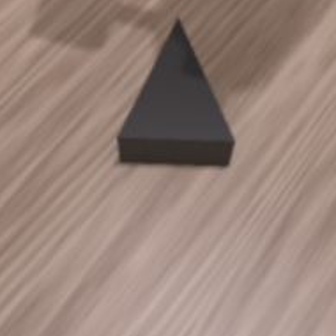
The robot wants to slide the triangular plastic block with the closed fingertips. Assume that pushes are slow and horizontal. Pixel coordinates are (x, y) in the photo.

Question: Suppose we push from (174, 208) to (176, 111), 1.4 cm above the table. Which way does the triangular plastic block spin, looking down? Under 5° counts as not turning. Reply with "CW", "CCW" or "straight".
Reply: straight
